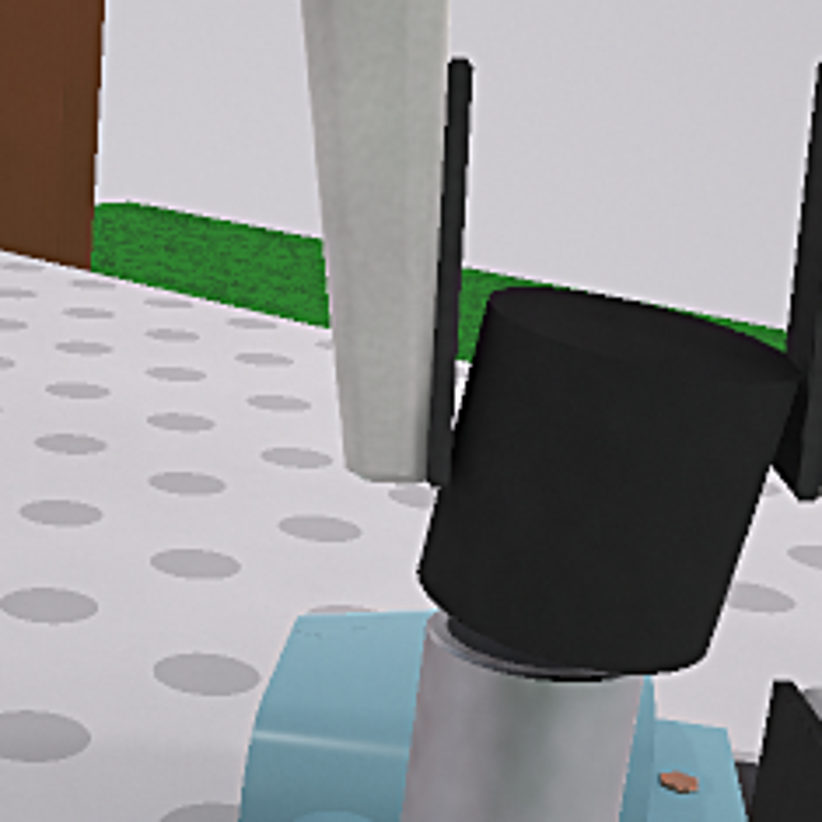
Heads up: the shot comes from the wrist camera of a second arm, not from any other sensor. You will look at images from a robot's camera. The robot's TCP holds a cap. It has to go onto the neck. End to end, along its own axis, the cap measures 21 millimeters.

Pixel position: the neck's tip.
[536, 634]
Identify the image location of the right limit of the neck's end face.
[648, 652]
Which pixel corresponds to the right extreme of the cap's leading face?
[707, 647]
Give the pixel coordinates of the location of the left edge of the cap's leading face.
[417, 569]
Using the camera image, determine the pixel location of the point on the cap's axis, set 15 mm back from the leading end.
[616, 418]
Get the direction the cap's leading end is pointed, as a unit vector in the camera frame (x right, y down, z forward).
[-0.17, 0.91, 0.39]
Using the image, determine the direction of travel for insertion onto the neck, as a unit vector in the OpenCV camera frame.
[-0.07, 0.94, 0.34]
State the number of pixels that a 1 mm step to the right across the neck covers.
13.5
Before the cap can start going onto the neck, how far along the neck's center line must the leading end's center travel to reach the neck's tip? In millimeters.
3 mm
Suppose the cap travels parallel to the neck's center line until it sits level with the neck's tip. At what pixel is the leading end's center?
[554, 643]
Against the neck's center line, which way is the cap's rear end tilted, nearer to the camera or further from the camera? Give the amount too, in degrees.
1.4° nearer
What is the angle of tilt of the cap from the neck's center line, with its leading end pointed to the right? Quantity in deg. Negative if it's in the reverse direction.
-6.9
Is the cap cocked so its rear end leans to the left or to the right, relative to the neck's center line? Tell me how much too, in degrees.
6.9° right
